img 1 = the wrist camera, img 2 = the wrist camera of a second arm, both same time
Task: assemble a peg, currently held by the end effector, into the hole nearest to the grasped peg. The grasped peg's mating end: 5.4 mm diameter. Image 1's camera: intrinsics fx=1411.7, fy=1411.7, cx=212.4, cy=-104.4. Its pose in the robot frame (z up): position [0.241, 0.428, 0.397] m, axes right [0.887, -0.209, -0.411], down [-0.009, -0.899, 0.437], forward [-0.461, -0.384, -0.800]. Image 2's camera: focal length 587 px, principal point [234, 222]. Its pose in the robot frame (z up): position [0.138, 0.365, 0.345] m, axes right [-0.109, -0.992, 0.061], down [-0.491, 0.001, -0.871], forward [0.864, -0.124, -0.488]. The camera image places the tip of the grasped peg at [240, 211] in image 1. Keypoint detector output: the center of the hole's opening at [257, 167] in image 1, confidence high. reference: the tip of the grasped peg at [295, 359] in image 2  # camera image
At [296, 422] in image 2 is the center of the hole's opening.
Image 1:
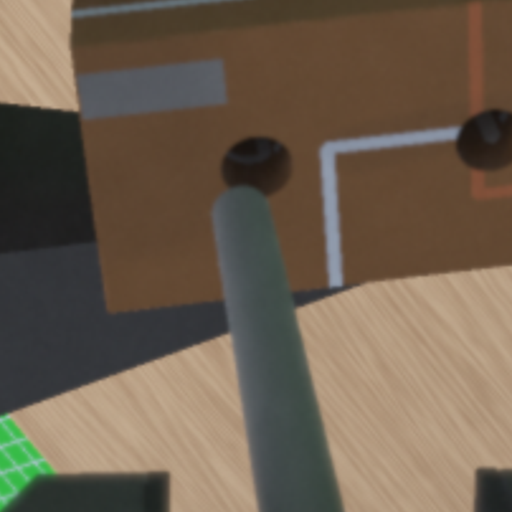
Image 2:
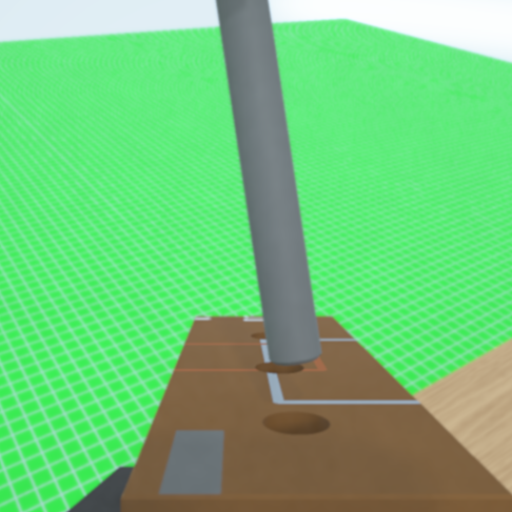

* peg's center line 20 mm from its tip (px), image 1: [263, 325]
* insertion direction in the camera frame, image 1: [-0.07, -0.38, 0.92]
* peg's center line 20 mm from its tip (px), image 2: [266, 165]
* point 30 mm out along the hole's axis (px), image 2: [296, 139]
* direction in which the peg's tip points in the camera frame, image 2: [0.15, 0.99, -0.01]
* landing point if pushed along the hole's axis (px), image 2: [295, 430]
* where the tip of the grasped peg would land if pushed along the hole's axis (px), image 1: [234, 167]
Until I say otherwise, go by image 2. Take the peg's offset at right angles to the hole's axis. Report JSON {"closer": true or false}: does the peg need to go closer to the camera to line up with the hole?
{"closer": false}
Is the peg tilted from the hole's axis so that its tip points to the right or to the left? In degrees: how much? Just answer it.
9° right
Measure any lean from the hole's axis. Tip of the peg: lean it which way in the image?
Left
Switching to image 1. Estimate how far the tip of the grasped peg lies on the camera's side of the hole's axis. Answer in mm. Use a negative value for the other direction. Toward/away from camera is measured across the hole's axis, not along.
0.4
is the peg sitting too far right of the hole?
no
